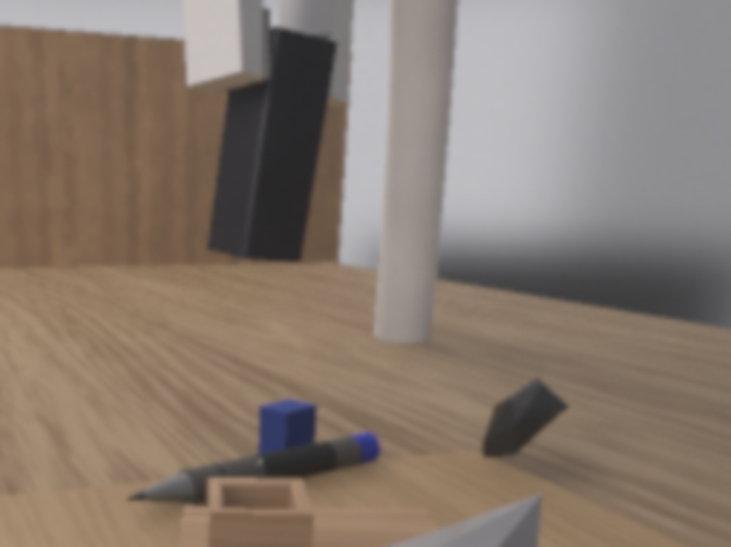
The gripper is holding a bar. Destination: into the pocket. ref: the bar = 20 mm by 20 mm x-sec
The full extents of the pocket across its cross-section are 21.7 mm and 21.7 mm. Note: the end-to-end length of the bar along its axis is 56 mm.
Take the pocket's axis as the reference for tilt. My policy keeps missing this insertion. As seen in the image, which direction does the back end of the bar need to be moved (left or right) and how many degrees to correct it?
Left, 7 degrees

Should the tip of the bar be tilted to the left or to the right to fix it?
The tip should be tilted to the right.

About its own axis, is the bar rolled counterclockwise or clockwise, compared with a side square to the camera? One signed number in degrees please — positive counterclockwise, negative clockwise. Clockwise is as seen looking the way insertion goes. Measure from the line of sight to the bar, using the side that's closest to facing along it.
+35

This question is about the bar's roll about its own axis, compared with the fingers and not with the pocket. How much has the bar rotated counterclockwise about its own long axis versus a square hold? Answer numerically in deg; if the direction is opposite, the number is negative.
-14

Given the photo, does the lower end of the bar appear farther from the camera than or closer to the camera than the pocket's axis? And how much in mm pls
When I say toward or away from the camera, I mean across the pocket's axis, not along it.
Hard to tell from this view: probably between 4.0 mm closer and 7.0 mm farther. A closer look or another angle would help.

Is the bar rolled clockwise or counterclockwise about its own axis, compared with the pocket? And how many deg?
counterclockwise, 31°
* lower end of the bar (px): [253, 256]
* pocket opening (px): [258, 494]
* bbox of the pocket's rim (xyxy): [221, 482, 298, 508]
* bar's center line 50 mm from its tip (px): [282, 63]
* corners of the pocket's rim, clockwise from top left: [221, 482], [290, 483], [298, 508], [223, 507]
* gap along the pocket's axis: 70.1 mm
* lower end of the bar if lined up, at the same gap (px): [267, 257]
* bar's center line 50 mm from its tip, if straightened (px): [259, 62]
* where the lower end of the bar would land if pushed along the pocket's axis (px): [245, 491]
